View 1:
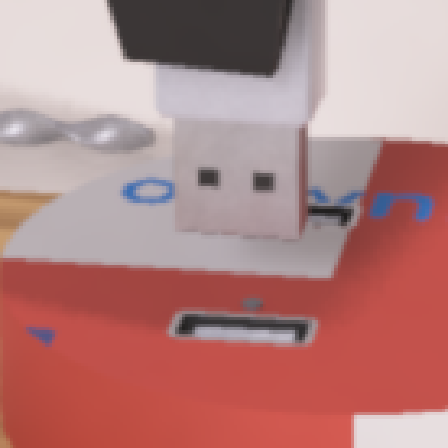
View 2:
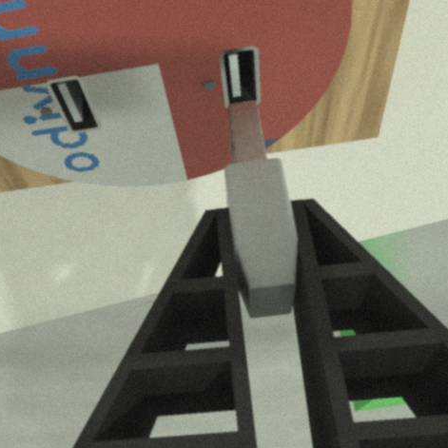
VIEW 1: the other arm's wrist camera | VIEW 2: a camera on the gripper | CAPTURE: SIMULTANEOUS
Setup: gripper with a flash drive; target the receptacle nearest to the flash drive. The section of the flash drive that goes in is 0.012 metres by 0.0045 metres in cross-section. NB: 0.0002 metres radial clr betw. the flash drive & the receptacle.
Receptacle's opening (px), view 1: (243, 328)
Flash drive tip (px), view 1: (241, 227)
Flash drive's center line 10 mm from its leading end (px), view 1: (241, 127)
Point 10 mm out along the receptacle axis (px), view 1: (243, 228)
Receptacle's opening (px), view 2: (240, 79)
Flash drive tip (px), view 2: (242, 126)
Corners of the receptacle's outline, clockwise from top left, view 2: (223, 54), (253, 48), (256, 102), (229, 106)
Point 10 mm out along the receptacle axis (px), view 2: (247, 125)
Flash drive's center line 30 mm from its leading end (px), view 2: (270, 294)
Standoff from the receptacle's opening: 9.8 mm
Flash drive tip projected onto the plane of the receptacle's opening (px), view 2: (236, 81)
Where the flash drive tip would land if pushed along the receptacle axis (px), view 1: (241, 324)
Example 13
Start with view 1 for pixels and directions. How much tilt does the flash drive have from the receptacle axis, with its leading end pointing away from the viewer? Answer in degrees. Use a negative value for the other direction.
1
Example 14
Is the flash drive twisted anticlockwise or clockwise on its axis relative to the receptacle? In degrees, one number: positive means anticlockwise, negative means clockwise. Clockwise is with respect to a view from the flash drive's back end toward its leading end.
-3
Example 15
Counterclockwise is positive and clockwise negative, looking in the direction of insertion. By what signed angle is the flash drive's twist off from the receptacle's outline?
-3°
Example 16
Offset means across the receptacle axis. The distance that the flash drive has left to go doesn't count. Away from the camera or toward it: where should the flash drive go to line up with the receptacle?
Toward it
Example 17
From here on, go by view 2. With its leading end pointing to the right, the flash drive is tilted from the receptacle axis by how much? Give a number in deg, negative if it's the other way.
-1
